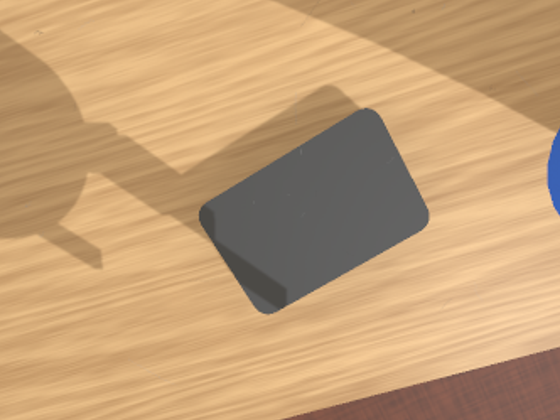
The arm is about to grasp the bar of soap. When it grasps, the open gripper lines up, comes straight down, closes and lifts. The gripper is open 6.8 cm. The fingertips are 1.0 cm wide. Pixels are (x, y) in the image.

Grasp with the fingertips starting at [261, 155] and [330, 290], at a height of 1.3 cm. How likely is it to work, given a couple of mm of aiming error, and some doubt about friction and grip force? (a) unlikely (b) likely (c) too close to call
b
